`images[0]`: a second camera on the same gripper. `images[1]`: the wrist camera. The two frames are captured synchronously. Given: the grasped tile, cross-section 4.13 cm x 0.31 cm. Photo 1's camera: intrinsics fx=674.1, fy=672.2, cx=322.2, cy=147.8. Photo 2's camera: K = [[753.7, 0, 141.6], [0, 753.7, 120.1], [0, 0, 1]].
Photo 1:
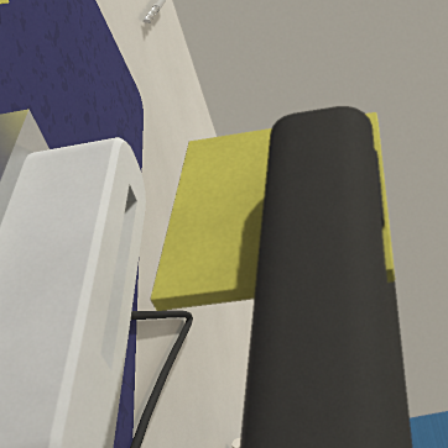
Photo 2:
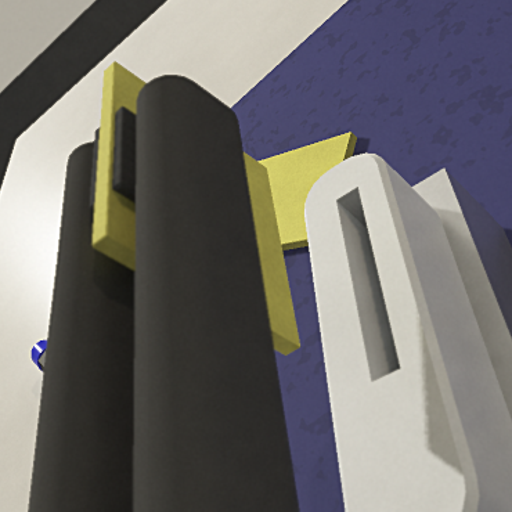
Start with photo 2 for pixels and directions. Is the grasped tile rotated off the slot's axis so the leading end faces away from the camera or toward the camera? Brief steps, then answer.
Leading end at [276, 251]
30 mm back along its center line: [151, 171]
If it were straight, that would be at [158, 152]
The difference has a component of 5.4 px toward the camera
At about 2.43 px/mm, that's 5.4 / 2.43 = 2.2 mm
Its tail end leans asin(2.2 / 30) = 4° that way, so its leading end points away from the camera
Answer: away
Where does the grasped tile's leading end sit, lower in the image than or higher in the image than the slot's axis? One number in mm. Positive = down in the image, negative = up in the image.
7.5
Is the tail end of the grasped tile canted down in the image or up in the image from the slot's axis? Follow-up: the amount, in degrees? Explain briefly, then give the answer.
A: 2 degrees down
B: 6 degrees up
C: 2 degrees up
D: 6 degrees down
Leading end at [276, 251]
30 mm back along its center line: [151, 171]
If it were straight, that would be at [158, 152]
The difference has a component of 18.5 px down in the image
At about 6.08 px/mm, that's 18.5 / 6.08 = 3.0 mm
Its tail end leans asin(3.0 / 30) = 6° that way, so its leading end points up in the image
Answer: D
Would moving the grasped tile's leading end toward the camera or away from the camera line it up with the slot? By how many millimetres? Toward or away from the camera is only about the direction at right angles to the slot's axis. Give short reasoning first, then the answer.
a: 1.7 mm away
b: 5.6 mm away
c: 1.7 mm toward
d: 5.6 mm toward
Photo 2: leading end at [276, 251], slot at [363, 272]
Photo 1: leading end at [174, 216], slot at [121, 266]
Let g be the gap along the axis, d the offset away from photo 2's camera, and s the offset downward in photo 2
s ≈ 7.5 mm
In photo 2 it looks 13.4 mm out along the axis: 0.76 g + 0.64 d - 0.02 s = 13.4
In photo 1 it looks -7.5 mm across the axis (down is positive): -0.96 d - 0.28 s = -7.5
Solving: g = 13.1 mm, d = 5.6 mm
Answer: d
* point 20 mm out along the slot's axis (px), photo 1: [222, 248]
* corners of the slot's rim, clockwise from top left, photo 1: [129, 183], [137, 201], [111, 371], [100, 353]
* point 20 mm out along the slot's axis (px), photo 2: [292, 208]
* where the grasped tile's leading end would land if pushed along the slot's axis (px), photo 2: [321, 289]
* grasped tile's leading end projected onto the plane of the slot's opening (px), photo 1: [106, 228]
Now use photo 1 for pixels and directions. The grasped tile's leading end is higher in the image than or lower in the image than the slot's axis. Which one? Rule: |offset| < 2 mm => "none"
higher
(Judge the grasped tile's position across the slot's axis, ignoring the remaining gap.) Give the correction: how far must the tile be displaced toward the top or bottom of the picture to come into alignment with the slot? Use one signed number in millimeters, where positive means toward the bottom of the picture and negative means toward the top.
+7.6 mm
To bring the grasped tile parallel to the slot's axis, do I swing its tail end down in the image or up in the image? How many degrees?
up, 2 degrees
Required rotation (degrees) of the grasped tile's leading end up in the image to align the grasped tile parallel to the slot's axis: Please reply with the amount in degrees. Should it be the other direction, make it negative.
-2
